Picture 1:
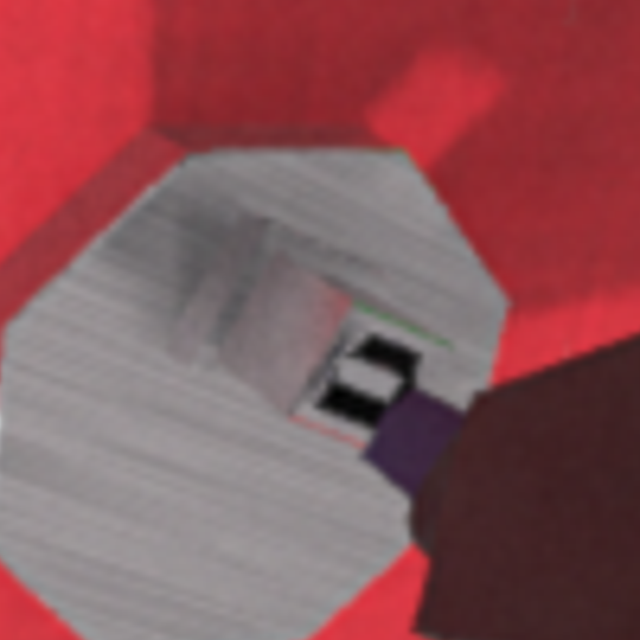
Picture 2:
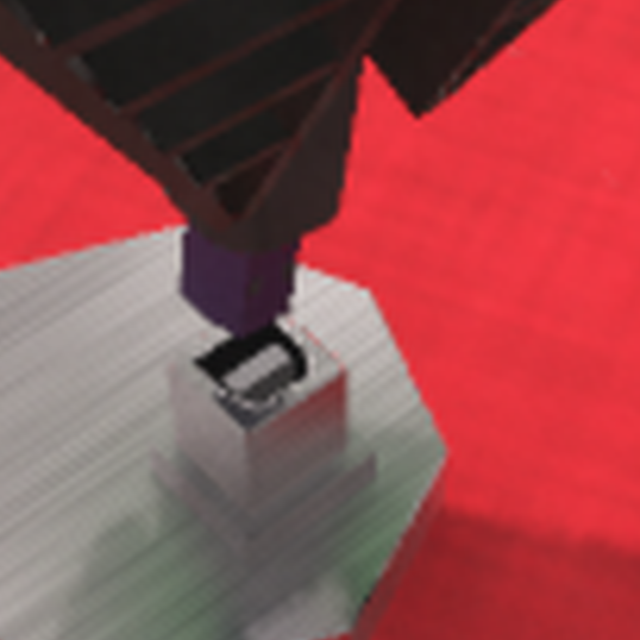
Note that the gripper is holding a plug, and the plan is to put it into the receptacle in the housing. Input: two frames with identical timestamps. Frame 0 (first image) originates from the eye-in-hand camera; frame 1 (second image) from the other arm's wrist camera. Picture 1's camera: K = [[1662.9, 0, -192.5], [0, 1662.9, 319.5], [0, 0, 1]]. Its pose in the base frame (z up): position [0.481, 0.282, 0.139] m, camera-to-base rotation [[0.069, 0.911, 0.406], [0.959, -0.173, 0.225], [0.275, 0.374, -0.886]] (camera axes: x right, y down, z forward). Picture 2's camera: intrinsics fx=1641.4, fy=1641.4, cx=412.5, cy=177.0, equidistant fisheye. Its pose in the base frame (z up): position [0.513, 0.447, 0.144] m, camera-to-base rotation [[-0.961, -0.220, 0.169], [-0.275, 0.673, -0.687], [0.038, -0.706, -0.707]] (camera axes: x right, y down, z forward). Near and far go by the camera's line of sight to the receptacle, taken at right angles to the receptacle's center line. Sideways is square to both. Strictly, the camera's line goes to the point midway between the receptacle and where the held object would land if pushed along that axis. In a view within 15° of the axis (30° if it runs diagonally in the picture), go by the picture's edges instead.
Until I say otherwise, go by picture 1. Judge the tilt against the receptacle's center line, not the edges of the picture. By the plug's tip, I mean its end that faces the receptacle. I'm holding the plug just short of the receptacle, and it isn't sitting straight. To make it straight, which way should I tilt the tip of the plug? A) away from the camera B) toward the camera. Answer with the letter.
B
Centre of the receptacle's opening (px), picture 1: [373, 382]
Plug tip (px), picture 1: [418, 435]
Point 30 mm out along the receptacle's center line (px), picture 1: [617, 555]
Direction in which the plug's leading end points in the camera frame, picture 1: [-0.14, -0.32, 0.94]
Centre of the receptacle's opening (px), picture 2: [256, 362]
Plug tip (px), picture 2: [239, 302]
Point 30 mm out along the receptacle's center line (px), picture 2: [244, 121]
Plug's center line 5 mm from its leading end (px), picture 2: [244, 260]
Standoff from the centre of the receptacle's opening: 7.4 mm
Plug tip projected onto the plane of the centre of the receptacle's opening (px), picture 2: [243, 355]
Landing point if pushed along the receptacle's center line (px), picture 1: [367, 398]
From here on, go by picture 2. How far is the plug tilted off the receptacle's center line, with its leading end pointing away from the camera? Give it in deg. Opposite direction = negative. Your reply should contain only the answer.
-5
